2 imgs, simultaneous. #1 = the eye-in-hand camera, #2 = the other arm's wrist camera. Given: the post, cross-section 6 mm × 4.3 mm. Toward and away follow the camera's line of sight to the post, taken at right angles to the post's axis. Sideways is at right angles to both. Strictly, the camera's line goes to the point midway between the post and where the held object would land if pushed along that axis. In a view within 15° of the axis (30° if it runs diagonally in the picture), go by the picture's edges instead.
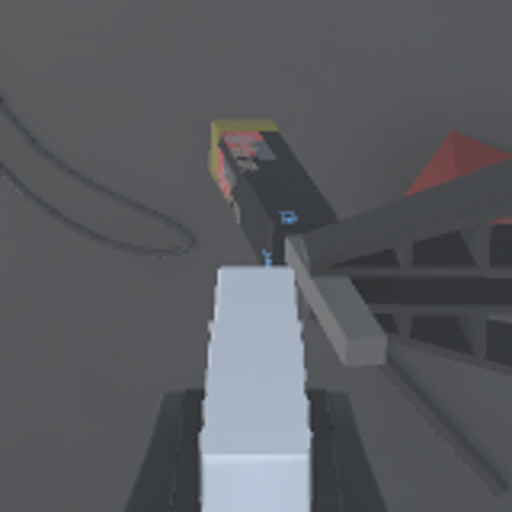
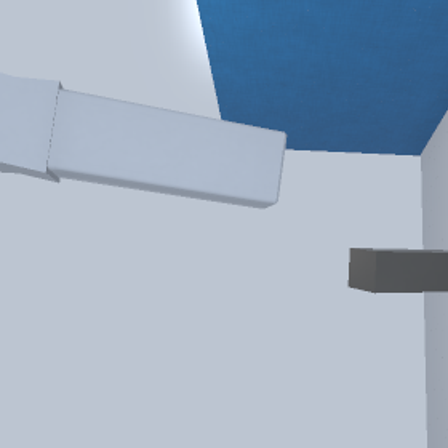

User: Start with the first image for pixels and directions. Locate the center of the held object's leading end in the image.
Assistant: [255, 297]
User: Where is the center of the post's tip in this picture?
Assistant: [365, 351]
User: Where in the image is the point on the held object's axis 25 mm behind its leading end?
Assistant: [255, 362]
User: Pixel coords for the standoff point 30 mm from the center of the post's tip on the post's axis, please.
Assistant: [431, 460]
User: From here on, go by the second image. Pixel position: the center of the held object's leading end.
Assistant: [275, 172]
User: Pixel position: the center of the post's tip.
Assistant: [361, 269]
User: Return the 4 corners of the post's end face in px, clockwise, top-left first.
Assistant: [349, 247], [376, 251], [374, 293], [348, 287]
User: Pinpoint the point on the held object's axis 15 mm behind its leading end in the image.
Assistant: [146, 150]
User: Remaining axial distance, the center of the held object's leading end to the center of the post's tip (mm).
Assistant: 3.3 mm
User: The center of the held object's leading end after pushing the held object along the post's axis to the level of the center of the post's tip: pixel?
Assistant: [300, 175]
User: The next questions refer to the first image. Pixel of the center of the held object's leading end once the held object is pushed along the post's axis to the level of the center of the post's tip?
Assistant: [251, 287]
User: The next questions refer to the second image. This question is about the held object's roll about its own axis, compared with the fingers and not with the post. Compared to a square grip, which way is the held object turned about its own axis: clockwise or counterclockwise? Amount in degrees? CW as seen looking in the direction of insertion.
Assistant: 0.0°
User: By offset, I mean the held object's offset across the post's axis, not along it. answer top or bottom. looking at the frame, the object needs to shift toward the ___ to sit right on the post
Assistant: bottom
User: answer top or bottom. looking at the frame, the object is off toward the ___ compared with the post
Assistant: top
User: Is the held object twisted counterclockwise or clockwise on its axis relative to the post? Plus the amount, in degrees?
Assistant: Counterclockwise, 3.1°
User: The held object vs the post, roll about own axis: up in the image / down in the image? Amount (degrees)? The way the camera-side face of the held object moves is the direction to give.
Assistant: Up, 3.1°
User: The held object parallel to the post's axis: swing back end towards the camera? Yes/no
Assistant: Yes
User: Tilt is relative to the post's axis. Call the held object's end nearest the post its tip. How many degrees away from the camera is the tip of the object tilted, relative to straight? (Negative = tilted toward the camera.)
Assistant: -12.1°
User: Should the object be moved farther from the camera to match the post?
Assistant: No
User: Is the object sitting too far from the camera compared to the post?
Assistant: Yes
